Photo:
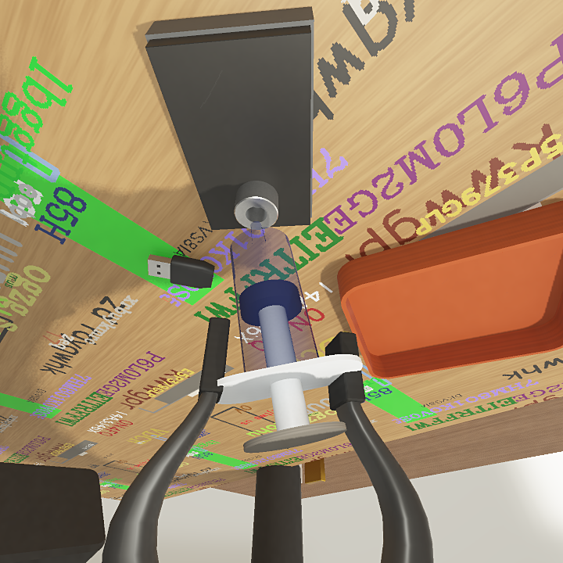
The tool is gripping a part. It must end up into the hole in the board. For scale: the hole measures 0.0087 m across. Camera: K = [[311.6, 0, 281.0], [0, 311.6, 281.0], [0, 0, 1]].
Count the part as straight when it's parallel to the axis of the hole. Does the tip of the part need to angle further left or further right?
Further right
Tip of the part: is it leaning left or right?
Left.
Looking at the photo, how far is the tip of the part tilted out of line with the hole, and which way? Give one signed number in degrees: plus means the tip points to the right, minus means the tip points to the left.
-10.3°
